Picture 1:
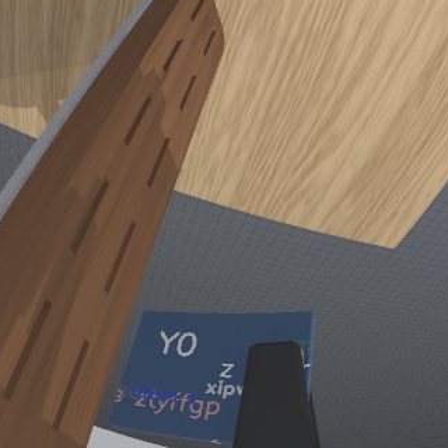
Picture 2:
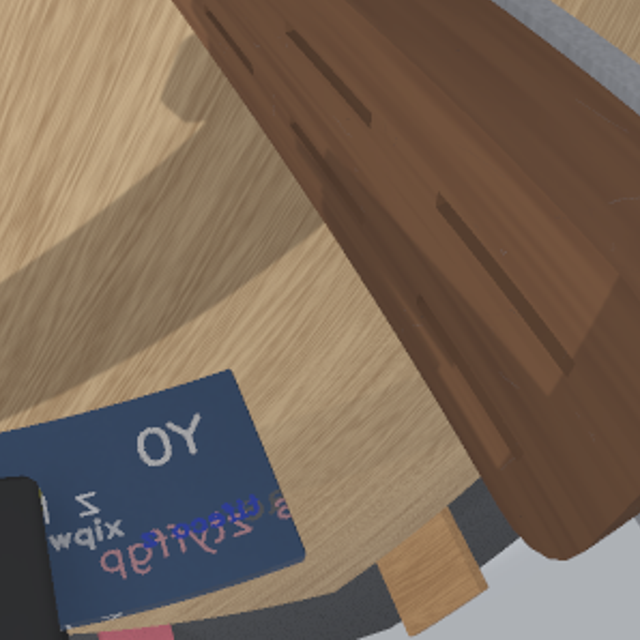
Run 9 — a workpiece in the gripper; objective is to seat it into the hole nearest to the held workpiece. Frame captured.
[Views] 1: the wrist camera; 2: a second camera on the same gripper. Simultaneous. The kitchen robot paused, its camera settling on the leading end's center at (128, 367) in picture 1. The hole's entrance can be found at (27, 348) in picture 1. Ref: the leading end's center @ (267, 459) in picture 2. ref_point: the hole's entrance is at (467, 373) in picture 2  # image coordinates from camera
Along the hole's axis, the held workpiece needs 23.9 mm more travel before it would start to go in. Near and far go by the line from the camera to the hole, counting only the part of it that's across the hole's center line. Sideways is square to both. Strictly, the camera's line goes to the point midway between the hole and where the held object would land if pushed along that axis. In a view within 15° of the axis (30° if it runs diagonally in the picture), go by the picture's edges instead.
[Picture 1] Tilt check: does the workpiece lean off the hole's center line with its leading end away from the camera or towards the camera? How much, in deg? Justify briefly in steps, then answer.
Leading end at (128, 367)
30 mm back along its center line: (297, 376)
If it were straight, that would be at (297, 376)
The difference has a component of 0.1 px towards the camera
At about 1.45 px/mm, that's 0.1 / 1.45 = 0.1 mm
Its back end leans asin(0.1 / 30) = 0° that way
Final answer: 0 degrees
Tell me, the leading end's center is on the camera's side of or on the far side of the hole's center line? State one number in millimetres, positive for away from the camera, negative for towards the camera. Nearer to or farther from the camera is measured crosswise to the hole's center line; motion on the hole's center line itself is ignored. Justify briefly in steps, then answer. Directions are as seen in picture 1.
Picture 1: leading end at (128, 367), hole at (27, 348)
Picture 2: leading end at (267, 459), hole at (467, 373)
Let g be the gap along the axis, d the offset away from picture 1's camera, and s the offset downward in picture 1
s ≈ -0.1 mm
In picture 1 it looks 17.8 mm out along the axis: 0.74 g + 0.67 d = 17.8
In picture 2 it looks 21.8 mm out along the axis: 0.91 g - 0.29 d - 0.29 s = 21.8
Solving: g = 24.0 mm, d = 0.1 mm
Final answer: +0.1
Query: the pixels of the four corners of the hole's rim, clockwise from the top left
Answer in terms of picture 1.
(46, 299), (51, 305), (10, 401), (2, 396)
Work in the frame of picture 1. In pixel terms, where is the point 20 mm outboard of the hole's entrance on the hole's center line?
(109, 364)
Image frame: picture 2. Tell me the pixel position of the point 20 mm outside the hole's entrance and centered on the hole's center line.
(303, 447)
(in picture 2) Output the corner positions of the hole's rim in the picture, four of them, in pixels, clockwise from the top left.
(418, 292), (524, 453), (517, 463), (416, 304)
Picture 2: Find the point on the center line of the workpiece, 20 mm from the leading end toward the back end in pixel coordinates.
(77, 516)
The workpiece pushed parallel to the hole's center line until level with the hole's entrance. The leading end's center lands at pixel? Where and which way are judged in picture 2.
(467, 373)
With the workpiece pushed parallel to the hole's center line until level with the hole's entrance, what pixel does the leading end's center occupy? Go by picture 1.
(28, 348)
